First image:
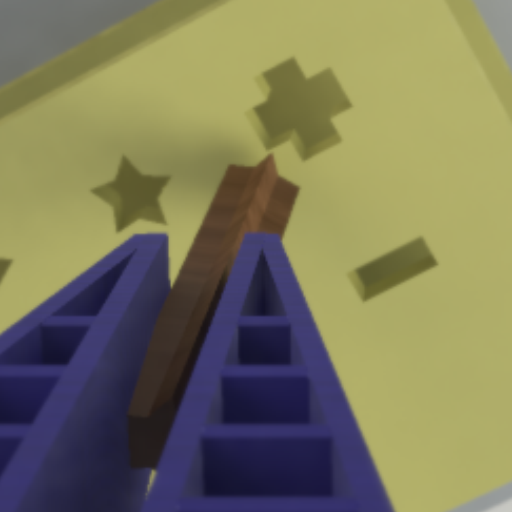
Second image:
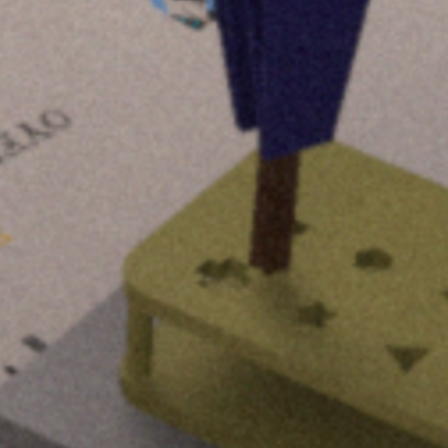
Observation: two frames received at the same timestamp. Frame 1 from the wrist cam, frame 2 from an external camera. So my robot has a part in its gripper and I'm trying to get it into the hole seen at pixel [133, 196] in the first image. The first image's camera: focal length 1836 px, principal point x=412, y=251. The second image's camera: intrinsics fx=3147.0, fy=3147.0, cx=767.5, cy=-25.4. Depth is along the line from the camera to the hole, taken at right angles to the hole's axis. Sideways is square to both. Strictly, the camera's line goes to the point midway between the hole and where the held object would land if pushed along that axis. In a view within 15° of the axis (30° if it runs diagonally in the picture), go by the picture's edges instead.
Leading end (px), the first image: x=261, y=186
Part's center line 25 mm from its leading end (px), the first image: x=225, y=275
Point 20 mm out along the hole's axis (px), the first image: x=99, y=262
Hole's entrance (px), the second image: x=314, y=314
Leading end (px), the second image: x=270, y=264
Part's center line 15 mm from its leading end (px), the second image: x=275, y=203
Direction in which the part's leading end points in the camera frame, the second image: [-0.16, 0.83, 0.54]
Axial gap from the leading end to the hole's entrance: 2.7 mm
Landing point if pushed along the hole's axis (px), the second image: x=269, y=275
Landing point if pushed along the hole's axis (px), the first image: x=264, y=178
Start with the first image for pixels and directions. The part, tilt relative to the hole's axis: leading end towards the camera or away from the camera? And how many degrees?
1° towards
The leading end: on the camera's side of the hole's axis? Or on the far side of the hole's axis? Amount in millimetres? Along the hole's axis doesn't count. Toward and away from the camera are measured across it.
7.8 mm to the camera's side
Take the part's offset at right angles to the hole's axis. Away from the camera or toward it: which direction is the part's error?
Toward the camera.
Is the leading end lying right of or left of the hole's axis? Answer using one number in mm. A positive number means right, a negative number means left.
+12.2
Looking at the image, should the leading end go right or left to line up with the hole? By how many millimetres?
12.2 mm left
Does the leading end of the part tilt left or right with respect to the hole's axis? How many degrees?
1° right
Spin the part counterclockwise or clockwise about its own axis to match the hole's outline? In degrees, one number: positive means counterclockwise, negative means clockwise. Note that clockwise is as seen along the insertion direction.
+29
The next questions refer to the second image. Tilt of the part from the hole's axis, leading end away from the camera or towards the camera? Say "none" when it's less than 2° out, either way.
none
